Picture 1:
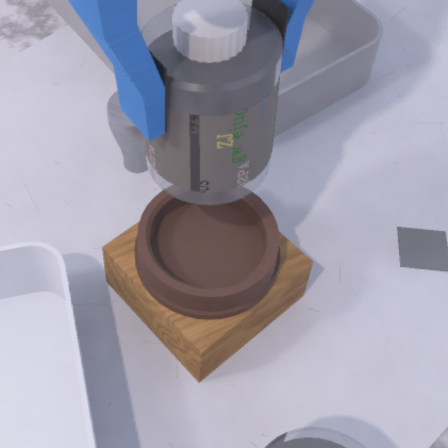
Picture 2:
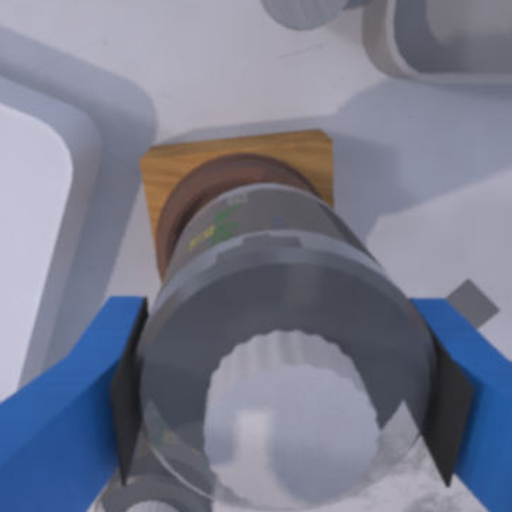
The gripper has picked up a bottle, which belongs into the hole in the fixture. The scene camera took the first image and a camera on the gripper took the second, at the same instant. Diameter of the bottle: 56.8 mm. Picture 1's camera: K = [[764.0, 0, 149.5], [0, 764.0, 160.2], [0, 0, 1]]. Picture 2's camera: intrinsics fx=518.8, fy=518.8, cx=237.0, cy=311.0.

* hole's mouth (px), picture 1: [208, 233]
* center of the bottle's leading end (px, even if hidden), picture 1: [208, 159]
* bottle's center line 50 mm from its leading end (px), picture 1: [209, 78]
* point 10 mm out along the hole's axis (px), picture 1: [209, 222]
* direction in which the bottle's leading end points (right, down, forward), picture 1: [0.05, 0.66, 0.75]
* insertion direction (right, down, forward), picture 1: [0.02, 0.63, 0.78]
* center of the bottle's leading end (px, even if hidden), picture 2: [265, 276]
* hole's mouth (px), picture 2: [244, 258]
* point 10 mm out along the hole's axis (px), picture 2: [245, 267]
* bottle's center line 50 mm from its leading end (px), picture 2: [276, 349]
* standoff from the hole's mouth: 44.1 mm
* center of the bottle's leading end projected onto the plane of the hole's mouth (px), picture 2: [259, 232]
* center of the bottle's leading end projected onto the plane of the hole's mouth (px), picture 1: [204, 214]

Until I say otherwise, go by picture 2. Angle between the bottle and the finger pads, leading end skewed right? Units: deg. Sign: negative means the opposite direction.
0

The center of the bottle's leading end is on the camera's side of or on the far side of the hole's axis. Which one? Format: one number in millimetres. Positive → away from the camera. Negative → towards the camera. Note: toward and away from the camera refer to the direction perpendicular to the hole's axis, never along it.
-9.9

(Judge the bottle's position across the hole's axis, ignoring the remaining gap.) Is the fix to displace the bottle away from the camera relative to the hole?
Yes

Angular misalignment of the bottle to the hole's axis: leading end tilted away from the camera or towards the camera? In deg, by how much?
away, 3 degrees

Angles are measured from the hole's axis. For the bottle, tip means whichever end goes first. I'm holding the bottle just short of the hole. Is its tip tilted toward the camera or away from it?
Away from the camera.

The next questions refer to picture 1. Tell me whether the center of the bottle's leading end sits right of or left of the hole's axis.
left

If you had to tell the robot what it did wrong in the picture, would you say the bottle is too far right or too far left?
I'd say it's too far left.
